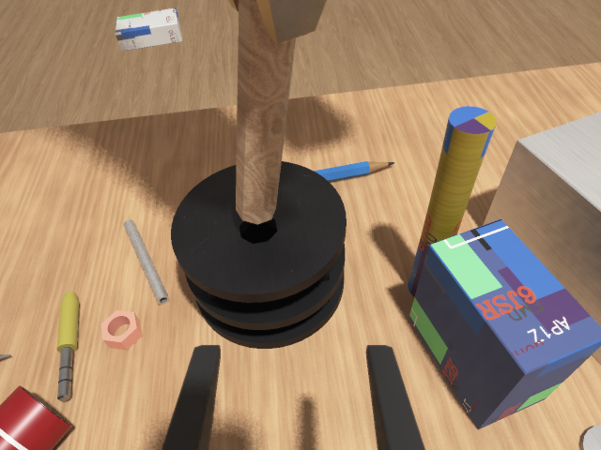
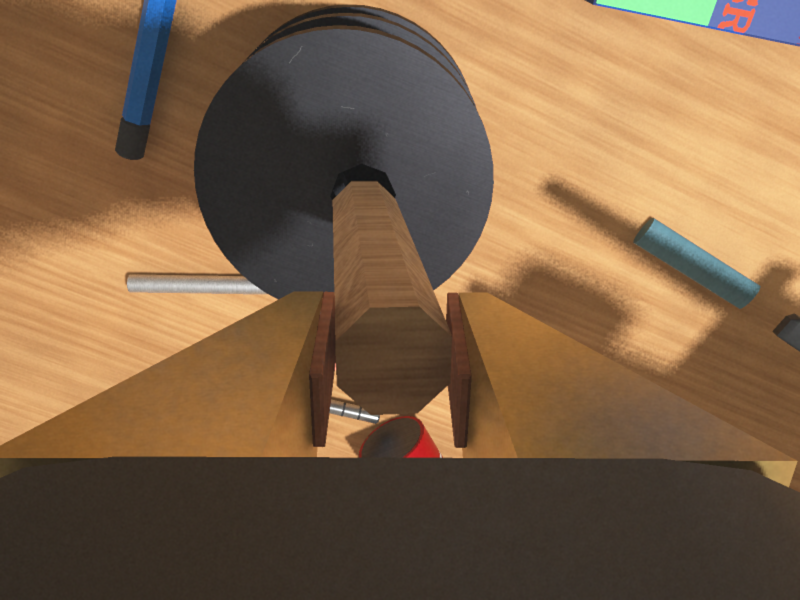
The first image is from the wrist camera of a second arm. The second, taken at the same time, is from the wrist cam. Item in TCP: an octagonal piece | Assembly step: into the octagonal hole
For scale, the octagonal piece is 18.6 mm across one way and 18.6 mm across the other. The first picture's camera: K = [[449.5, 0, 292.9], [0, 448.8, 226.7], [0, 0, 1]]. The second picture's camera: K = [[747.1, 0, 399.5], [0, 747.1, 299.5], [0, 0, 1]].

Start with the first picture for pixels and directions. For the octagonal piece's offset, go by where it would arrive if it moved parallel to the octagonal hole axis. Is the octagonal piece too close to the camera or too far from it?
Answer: Too close
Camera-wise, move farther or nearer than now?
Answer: Farther
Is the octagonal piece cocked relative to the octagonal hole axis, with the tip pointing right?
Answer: no
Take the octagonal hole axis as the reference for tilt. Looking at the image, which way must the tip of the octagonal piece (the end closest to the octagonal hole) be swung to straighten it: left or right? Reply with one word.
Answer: right
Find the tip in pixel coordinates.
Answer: (255, 209)
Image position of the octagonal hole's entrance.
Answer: (258, 228)
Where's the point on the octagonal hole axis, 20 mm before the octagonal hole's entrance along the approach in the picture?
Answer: (253, 202)
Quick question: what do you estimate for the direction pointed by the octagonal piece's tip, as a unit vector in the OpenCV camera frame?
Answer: [-0.11, 0.65, 0.76]
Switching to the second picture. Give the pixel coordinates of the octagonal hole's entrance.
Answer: (363, 195)
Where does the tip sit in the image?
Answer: (364, 212)
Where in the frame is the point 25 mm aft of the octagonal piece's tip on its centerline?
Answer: (368, 233)
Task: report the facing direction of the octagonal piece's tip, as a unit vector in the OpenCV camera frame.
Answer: [-0.09, -0.33, 0.94]
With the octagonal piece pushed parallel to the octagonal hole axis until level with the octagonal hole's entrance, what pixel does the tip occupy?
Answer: (366, 194)
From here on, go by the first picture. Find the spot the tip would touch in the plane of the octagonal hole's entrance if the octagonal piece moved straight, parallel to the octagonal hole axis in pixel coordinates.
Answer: (259, 229)
